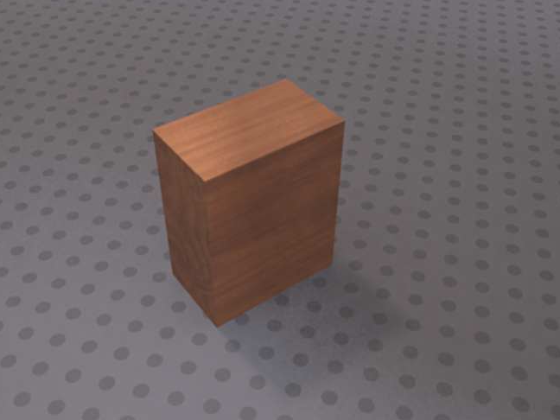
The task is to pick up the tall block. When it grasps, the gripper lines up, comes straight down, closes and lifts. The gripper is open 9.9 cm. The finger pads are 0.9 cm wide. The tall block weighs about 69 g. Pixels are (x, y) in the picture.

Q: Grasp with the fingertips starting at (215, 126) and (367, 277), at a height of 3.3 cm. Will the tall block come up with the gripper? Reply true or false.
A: true
